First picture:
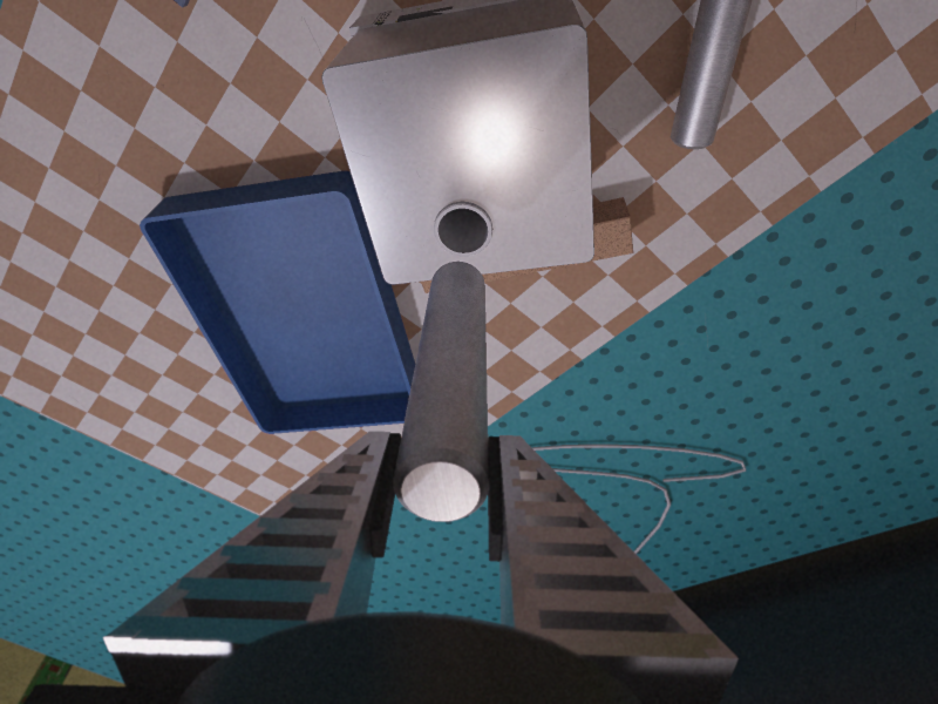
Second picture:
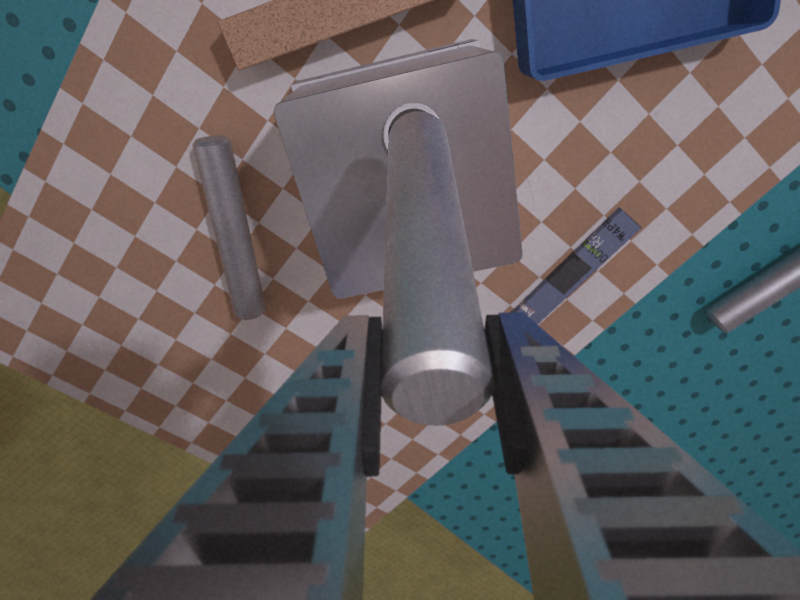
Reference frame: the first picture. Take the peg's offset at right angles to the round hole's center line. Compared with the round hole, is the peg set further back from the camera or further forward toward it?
Further back
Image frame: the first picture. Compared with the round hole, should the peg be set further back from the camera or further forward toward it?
Further forward
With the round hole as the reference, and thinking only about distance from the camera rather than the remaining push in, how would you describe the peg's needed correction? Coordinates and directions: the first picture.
Closer to the camera
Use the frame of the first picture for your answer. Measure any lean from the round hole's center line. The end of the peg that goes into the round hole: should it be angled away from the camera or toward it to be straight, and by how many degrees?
Toward the camera, 11.7°
